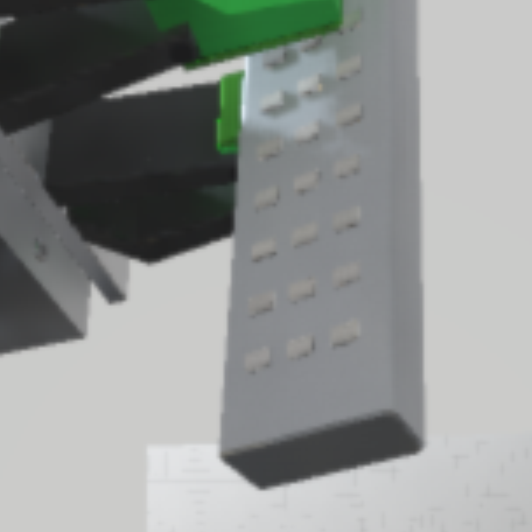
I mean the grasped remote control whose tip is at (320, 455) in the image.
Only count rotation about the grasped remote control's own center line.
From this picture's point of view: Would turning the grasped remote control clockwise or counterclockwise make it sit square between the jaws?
clockwise
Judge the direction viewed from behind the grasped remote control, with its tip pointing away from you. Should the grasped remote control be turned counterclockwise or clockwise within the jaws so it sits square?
counterclockwise
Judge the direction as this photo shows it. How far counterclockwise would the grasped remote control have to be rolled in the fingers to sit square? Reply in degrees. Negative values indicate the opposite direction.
-12
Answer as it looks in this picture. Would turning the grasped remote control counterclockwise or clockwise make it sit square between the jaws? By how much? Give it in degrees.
12° clockwise
